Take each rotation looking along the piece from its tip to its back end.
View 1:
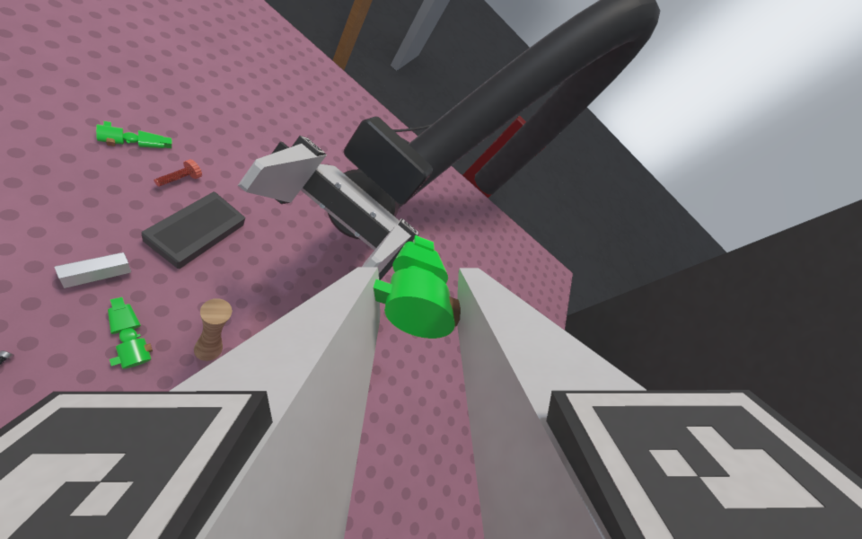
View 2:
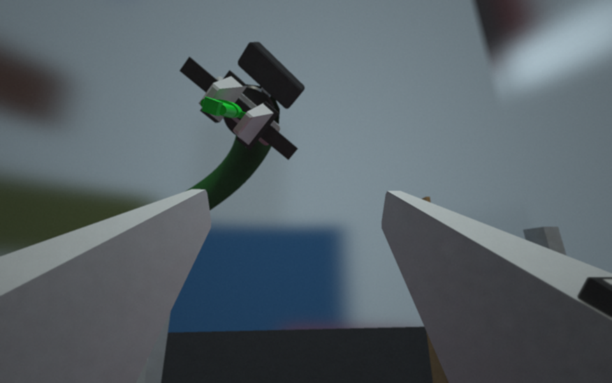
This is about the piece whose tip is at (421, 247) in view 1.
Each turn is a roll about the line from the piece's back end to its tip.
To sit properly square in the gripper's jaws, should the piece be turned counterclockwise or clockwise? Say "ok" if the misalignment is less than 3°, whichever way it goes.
clockwise
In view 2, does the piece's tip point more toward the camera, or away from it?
toward
